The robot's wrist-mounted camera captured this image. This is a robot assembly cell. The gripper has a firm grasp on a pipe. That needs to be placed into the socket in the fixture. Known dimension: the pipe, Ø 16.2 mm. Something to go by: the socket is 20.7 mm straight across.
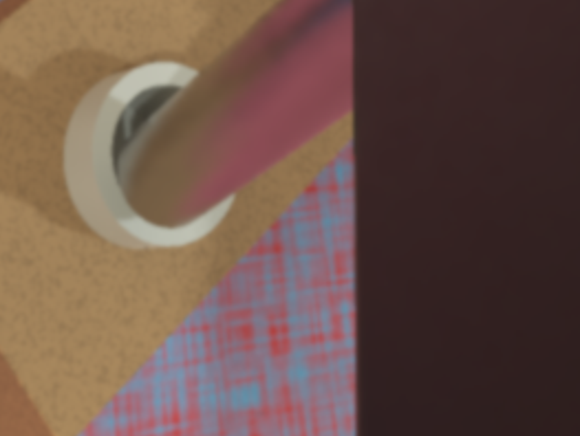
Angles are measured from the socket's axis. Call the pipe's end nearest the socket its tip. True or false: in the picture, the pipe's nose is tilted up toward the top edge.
False
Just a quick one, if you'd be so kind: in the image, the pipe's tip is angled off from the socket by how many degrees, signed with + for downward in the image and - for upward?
+13°
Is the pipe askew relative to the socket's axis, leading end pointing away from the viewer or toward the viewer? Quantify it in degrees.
away, 8°
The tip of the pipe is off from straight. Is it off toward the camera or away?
away
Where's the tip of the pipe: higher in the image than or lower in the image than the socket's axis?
lower
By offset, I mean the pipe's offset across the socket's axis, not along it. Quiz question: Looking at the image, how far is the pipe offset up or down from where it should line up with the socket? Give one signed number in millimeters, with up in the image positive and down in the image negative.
-3.1 mm
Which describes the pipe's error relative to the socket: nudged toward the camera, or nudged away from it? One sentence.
It's nudged toward the camera.
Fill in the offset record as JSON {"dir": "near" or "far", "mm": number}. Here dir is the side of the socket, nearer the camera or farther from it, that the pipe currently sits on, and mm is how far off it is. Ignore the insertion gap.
{"dir": "near", "mm": 3.1}
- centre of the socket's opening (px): [169, 151]
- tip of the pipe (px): [167, 173]
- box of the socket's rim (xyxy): [111, 84, 223, 222]
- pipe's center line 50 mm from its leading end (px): [308, 59]
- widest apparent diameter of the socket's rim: 138 px
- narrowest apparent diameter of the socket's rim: 111 px
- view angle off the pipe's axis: 27°
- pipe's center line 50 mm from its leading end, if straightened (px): [373, 140]
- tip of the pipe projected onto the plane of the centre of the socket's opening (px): [155, 175]
